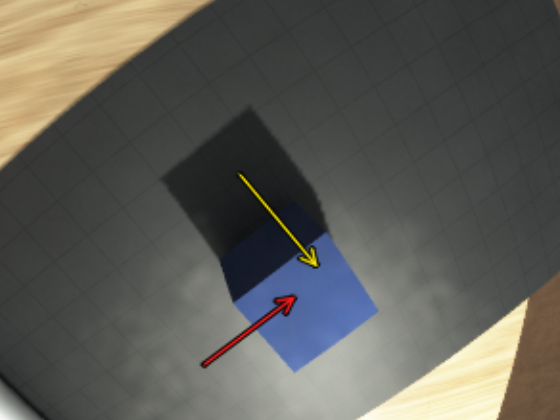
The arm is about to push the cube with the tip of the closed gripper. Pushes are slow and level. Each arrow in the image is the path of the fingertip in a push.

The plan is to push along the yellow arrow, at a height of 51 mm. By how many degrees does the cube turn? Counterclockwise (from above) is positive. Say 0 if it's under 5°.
-26
